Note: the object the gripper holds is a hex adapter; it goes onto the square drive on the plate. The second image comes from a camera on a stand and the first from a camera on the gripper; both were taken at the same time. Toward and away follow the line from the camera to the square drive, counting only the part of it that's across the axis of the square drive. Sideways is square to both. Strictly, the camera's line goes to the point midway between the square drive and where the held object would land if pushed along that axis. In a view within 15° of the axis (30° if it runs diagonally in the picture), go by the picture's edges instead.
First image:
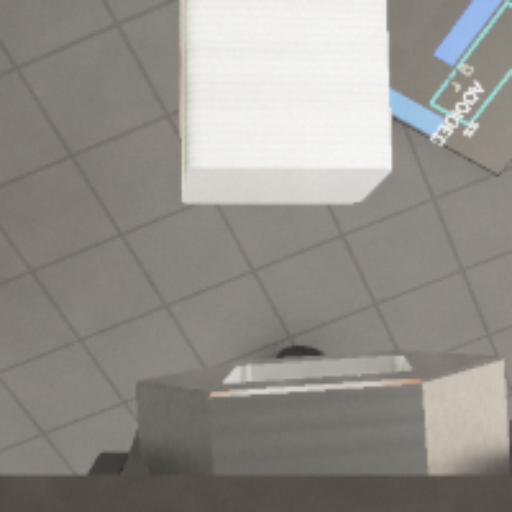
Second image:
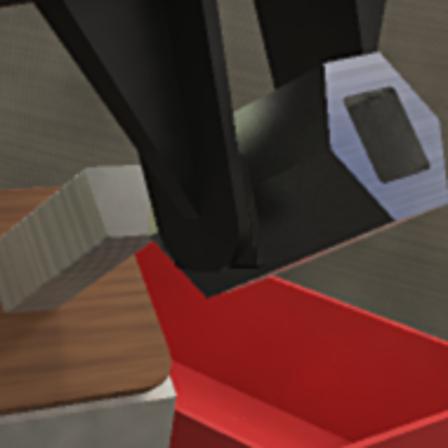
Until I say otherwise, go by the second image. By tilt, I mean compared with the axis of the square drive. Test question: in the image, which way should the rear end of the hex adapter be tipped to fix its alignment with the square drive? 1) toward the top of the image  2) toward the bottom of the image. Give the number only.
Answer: 1
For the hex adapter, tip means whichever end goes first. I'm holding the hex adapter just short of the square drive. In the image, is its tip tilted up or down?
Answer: Up
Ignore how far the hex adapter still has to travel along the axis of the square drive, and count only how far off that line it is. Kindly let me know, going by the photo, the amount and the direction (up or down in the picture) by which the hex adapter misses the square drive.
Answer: Down, 10 mm
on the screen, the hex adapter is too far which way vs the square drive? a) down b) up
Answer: a
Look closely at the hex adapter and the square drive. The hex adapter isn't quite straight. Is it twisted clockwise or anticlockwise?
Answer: anticlockwise
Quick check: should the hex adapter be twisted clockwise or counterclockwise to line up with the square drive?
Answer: clockwise
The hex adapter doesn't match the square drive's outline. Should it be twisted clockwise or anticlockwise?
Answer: clockwise
